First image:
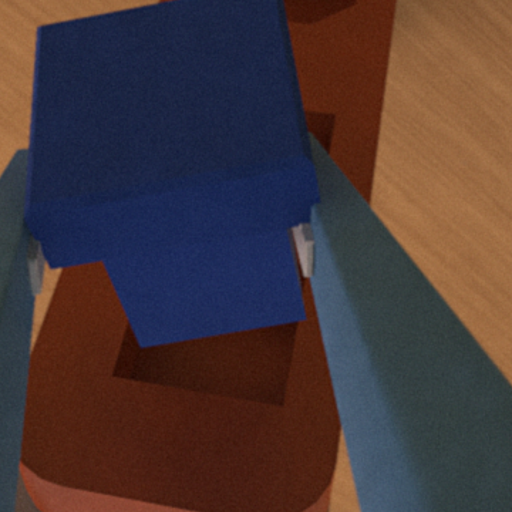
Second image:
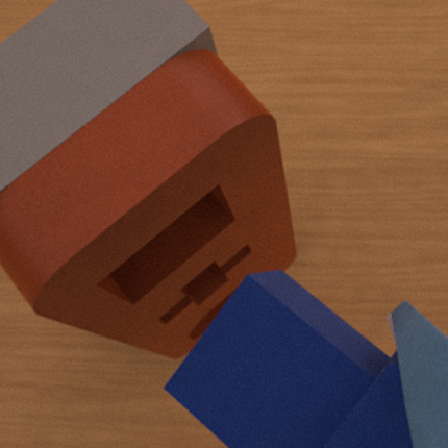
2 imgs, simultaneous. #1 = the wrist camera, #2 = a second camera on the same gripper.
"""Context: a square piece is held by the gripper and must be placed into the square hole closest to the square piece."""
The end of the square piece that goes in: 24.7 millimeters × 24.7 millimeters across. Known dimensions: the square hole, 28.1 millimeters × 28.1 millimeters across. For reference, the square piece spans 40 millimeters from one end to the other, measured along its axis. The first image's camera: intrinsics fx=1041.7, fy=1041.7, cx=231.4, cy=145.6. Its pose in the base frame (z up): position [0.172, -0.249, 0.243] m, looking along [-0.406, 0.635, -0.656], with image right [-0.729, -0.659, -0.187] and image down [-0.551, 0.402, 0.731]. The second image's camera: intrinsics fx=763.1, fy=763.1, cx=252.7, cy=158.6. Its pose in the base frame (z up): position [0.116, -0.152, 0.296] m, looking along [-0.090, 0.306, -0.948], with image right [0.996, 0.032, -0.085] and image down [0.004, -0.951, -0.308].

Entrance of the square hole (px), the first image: (214, 317)
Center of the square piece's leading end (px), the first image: (216, 266)
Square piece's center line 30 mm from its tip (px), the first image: (176, 134)
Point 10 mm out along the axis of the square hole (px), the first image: (213, 284)
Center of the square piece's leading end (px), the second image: (226, 324)
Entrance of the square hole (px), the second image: (172, 249)
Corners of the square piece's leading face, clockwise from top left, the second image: (247, 274), (281, 269), (209, 366), (163, 388)
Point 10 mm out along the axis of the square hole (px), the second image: (204, 287)
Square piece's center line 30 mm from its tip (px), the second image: (355, 434)
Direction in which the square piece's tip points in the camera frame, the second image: [-0.76, -0.58, 0.28]
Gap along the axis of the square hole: 18 mm
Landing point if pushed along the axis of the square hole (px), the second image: (166, 250)
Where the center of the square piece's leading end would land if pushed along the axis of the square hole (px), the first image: (217, 330)
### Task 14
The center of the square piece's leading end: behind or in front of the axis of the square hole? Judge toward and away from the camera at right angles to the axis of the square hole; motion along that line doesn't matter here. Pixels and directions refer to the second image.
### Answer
In front
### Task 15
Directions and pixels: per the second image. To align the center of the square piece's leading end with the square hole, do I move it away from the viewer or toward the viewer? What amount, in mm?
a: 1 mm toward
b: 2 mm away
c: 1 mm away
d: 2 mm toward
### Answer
b
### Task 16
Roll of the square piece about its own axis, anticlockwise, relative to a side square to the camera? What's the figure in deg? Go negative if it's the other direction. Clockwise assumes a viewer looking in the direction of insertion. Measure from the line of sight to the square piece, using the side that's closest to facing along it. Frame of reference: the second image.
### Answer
+16
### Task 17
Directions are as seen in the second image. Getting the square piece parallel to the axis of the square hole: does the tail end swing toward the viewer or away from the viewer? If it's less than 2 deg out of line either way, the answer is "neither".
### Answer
neither
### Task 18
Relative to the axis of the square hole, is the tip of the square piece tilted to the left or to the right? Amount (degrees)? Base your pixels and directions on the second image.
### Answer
Left, 10 deg
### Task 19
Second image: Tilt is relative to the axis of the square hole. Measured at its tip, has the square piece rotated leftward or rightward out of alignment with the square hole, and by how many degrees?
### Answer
Leftward, 10°
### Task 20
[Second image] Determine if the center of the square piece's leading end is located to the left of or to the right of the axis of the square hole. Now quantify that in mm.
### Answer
Left, 1 mm
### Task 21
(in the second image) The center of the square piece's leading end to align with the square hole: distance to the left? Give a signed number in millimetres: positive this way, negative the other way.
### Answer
-1
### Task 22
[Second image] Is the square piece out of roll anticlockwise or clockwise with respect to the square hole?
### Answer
Anticlockwise
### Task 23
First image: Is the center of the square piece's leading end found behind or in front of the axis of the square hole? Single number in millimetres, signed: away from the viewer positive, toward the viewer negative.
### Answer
-2
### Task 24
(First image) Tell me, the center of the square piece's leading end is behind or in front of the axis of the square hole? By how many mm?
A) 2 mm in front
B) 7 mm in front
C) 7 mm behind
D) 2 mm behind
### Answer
A
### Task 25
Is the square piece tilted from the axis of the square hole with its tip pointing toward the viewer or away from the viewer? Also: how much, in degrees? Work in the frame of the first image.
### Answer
Toward, 1 deg
